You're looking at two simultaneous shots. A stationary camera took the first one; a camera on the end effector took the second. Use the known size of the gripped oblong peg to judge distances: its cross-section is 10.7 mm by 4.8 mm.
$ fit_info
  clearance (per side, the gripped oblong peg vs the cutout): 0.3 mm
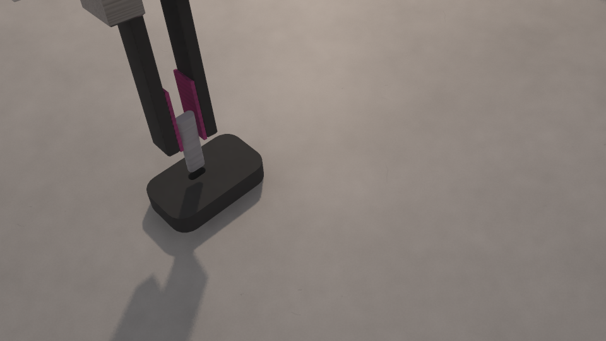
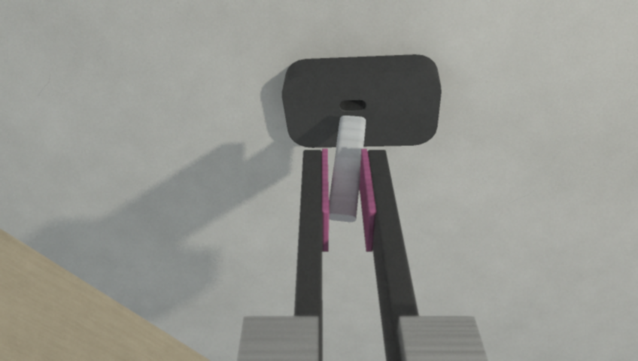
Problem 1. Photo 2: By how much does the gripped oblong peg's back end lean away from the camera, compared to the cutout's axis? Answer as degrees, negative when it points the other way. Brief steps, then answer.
If it were straight, the gripped oblong peg would be seen about 38° from end-on
It's seen about 48° from end-on
Its back end leans 48 - 38 = 10° away from the camera, so its tip points towards the camera
Answer: +10
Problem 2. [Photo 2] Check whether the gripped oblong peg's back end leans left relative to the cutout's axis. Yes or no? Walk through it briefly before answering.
Tip at (352, 120)
30 mm back along its center line: (346, 179)
If it were straight, that would be at (351, 170)
The difference has a component of 5.5 px left
At about 2.67 px/mm, that's 5.5 / 2.67 = 2.1 mm
Its back end leans asin(2.1 / 30) = 4° that way, so its tip points right
Answer: yes
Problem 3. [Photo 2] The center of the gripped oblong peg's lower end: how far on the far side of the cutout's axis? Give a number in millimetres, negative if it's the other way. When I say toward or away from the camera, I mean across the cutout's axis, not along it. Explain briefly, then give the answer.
Photo 2: tip at (352, 120), cutout at (352, 105)
Photo 1: tip at (196, 165), cutout at (196, 173)
Let g be the gap along the axis, d the offset away from photo 2's camera, and s the offset to the right in photo 2
s ≈ 0.1 mm
In photo 2 it looks 5.9 mm out along the axis: 0.6 g + 0.8 d = 5.9
In photo 1 it looks 4.3 mm out along the axis: 0.68 g - 0.67 d + 0.3 s = 4.3
Solving: g = 7.8 mm, d = 1.5 mm
Answer: +1.5
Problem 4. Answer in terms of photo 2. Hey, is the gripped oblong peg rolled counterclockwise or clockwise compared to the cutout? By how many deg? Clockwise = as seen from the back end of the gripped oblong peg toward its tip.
4 deg clockwise
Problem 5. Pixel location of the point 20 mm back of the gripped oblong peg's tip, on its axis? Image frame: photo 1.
(191, 146)
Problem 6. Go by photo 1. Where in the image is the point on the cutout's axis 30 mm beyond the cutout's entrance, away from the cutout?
(187, 137)
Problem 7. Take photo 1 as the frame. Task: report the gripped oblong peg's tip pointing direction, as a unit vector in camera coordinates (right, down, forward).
[-0.02, 0.52, 0.85]
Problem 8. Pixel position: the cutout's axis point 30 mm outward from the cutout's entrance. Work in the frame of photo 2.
(351, 153)
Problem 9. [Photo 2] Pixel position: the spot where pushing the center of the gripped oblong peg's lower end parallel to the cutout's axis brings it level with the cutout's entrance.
(353, 108)
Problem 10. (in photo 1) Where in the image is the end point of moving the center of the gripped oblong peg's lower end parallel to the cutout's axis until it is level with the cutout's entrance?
(198, 174)
